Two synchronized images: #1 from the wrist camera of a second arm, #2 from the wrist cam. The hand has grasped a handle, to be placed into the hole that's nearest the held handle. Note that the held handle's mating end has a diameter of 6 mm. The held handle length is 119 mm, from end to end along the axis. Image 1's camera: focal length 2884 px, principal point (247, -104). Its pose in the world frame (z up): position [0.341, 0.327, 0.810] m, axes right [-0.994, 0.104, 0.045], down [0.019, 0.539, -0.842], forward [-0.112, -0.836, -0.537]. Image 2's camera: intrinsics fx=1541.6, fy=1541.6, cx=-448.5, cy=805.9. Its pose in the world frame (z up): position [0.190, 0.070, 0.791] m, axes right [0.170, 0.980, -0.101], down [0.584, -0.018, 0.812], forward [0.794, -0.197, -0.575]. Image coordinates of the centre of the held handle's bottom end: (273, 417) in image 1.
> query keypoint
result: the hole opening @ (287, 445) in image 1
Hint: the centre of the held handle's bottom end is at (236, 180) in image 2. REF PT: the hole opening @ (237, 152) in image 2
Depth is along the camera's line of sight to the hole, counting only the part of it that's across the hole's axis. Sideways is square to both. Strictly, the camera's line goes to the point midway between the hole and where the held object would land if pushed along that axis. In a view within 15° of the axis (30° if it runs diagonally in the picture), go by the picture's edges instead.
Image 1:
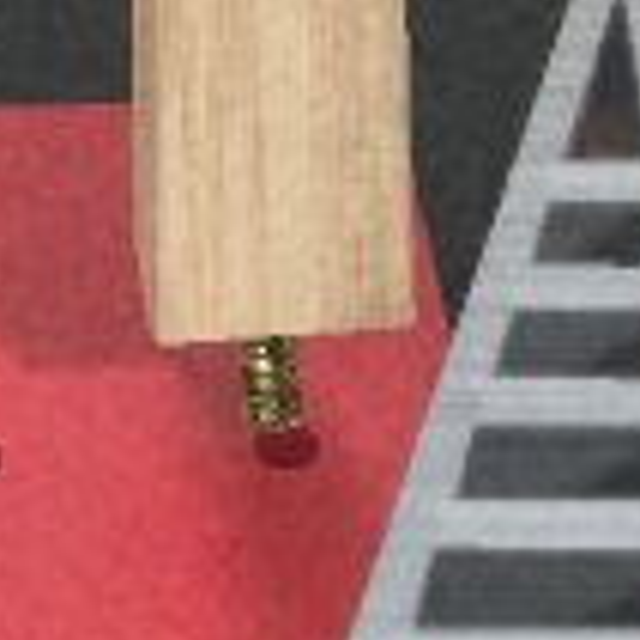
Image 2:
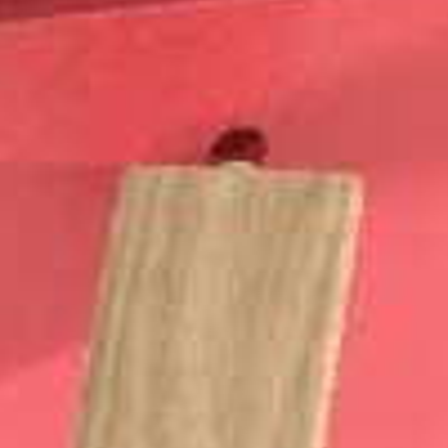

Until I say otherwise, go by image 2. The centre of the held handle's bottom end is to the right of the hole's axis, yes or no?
No
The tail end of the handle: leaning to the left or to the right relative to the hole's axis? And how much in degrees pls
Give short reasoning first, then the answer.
Leading end at (236, 180)
30 mm back along its center line: (207, 347)
If it were straight, that would be at (278, 338)
The difference has a component of 70.6 px to the left
At about 10.17 px/mm, that's 70.6 / 10.17 = 6.9 mm
Its tail end leans asin(6.9 / 30) = 13° that way, so its leading end points to the right
Final answer: Left, 13°
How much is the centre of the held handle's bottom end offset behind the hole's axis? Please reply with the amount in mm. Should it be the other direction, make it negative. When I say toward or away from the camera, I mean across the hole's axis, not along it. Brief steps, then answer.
Image 2: leading end at (236, 180), hole at (237, 152)
Image 1: leading end at (273, 417), hole at (287, 445)
Let g be the gap along the axis, d the offset away from image 2's camera, and s the offset to the right in image 2
s ≈ -0.9 mm
In image 2 it looks 3.0 mm out along the axis: 0.57 g + 0.82 d = 3.0
In image 1 it looks 2.6 mm out along the axis: 0.73 g - 0.35 d - 0.59 s = 2.6
Solving: g = 3.4 mm, d = 1.3 mm
Final answer: 1.3
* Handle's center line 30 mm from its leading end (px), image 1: (267, 137)
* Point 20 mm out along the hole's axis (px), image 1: (298, 289)
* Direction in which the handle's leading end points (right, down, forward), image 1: [0.02, 0.94, 0.33]
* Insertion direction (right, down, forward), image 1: [-0.04, 0.84, 0.54]
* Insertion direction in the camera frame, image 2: [0.10, -0.81, 0.58]
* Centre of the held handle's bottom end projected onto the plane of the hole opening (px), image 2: (231, 164)
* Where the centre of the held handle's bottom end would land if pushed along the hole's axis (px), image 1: (271, 443)
